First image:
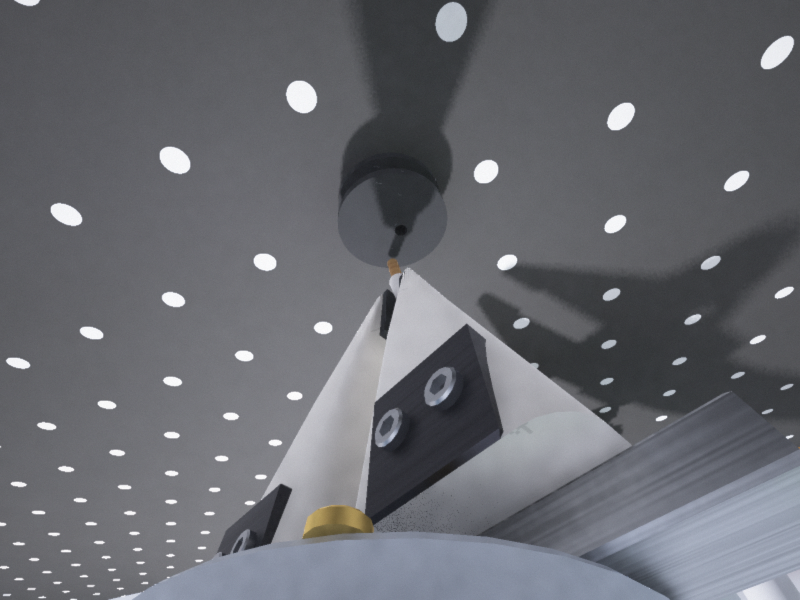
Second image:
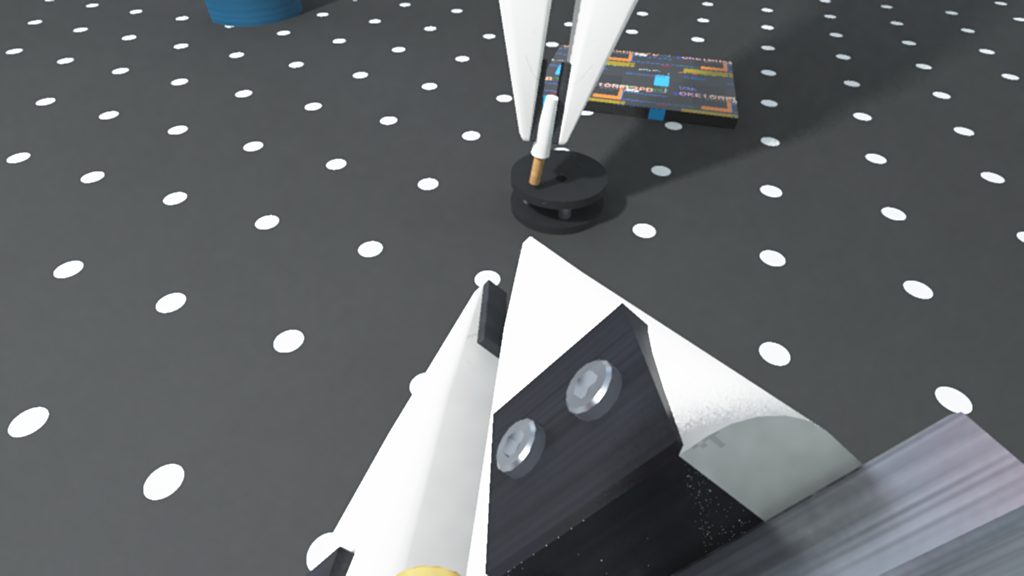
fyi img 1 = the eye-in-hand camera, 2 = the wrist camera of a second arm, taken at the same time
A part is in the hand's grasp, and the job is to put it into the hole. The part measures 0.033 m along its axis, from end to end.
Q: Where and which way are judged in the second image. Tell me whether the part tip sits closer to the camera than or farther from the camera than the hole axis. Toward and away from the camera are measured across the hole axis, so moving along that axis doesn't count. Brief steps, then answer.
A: The second image: leading end at (534, 182), hole at (561, 178)
The first image: leading end at (392, 262), hole at (400, 230)
Let g be the gap along the axis, d the offset away from the second image's camera, and s the offset to the right in the second image
s ≈ -10.2 mm
In the second image it looks -2.2 mm out along the axis: 0.85 g + 0.53 d + 0.02 s = -2.2
In the first image it looks 11.1 mm out along the axis: 0.57 g - 0.73 d - 0.38 s = 11.1
Solving: g = 2.6 mm, d = -7.9 mm
Answer: closer
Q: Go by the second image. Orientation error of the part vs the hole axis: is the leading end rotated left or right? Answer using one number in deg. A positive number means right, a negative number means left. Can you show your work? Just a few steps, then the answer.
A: Leading end at (534, 182)
30 mm back along its center line: (550, 105)
If it were straight, that would be at (537, 105)
The difference has a component of 12.8 px right
At about 2.98 px/mm, that's 12.8 / 2.98 = 4.3 mm
Its back end leans asin(4.3 / 30) = 8° that way, so its leading end points left
Answer: -8
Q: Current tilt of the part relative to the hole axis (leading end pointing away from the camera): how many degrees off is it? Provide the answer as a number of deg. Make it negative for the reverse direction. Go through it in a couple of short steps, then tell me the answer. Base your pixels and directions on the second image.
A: If it were straight, the part would be seen about 58° from end-on
It's seen about 60° from end-on
Its back end leans 60 - 58 = 2° farther from the camera, so its leading end points closer to the camera
Answer: -2
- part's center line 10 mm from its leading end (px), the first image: (397, 277)
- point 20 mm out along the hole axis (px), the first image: (407, 266)
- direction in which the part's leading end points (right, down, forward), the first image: [-0.20, -0.61, 0.77]
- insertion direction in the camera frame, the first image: [-0.10, -0.70, 0.70]
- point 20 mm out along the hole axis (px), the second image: (565, 130)
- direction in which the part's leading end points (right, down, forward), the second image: [-0.15, 0.72, 0.68]
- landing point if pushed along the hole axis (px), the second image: (534, 188)
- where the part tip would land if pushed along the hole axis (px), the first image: (391, 258)
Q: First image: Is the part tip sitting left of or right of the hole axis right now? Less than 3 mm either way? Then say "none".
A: left
